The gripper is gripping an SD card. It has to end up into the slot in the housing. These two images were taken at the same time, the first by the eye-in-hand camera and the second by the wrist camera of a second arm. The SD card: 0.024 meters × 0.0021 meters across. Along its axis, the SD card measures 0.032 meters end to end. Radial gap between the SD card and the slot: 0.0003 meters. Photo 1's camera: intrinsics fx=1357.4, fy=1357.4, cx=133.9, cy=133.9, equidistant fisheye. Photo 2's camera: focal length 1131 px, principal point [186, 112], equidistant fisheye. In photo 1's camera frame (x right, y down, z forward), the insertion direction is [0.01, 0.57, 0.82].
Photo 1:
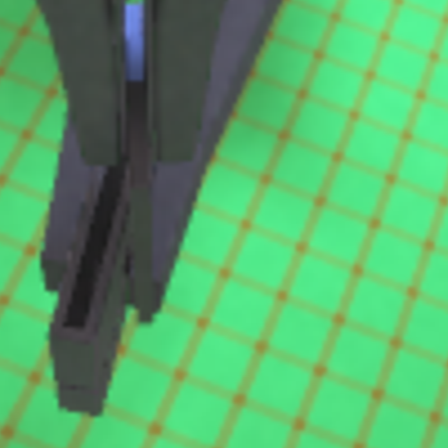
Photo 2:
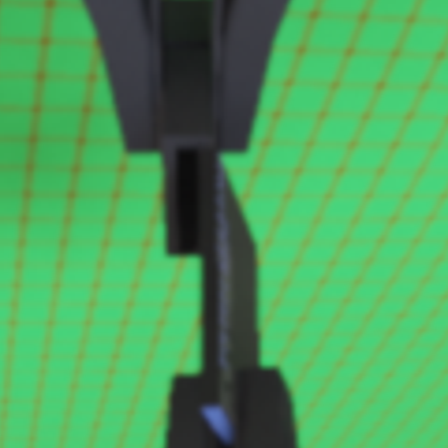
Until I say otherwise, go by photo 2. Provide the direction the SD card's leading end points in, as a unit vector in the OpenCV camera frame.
[0.01, -0.81, 0.59]
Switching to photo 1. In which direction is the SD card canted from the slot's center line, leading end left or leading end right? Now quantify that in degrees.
right, 1 degree
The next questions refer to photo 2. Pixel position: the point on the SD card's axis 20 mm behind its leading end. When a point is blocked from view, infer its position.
[233, 347]
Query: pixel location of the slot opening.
[186, 204]
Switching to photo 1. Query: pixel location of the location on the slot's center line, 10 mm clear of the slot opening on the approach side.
[93, 200]
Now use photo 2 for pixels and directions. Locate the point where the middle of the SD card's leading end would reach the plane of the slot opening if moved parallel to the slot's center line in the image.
[231, 197]
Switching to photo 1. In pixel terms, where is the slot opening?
[96, 242]
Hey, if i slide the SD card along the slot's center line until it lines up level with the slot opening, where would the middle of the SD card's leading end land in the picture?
[142, 239]
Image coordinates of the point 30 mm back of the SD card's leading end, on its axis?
[136, 101]
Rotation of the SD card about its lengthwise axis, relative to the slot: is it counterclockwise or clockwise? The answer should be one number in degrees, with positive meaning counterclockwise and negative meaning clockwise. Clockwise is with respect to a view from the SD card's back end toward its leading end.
+14
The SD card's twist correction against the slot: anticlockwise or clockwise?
The twist correction is clockwise.
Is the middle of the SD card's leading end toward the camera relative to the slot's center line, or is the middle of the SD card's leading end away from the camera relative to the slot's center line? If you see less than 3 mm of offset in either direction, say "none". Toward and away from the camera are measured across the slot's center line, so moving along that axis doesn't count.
none
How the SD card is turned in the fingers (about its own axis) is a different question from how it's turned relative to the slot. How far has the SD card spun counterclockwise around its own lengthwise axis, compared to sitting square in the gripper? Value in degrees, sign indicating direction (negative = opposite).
0
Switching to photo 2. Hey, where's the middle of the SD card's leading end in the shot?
[231, 200]
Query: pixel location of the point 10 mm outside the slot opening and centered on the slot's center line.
[186, 273]
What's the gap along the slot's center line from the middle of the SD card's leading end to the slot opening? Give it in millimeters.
0.4 mm
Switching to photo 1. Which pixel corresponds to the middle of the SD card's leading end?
[142, 238]
